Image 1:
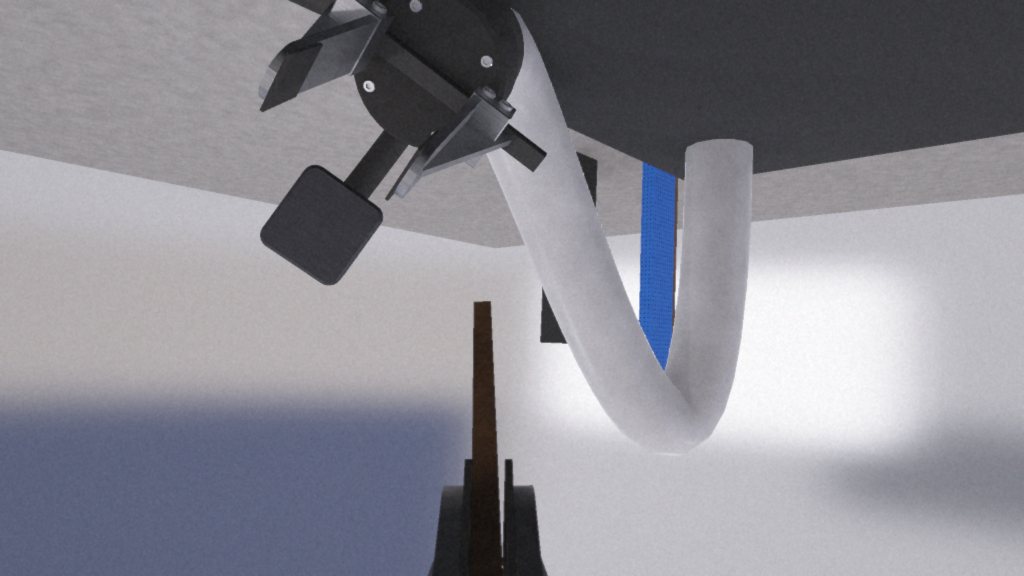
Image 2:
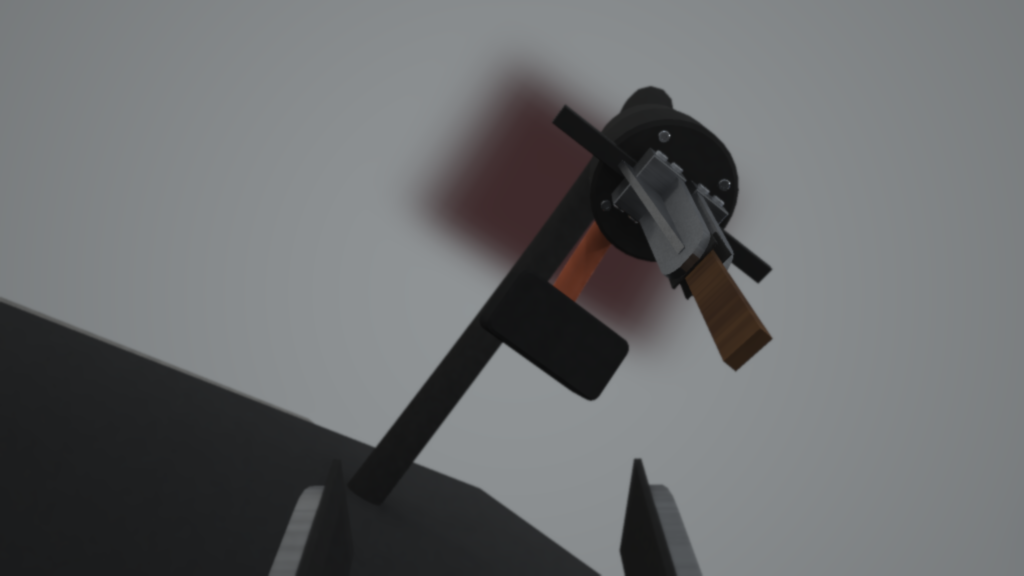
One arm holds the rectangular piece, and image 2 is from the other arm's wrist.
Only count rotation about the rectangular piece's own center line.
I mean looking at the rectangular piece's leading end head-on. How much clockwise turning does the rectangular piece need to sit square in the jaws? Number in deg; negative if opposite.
-2

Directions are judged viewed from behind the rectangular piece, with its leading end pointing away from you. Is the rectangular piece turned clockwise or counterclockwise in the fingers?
Counterclockwise
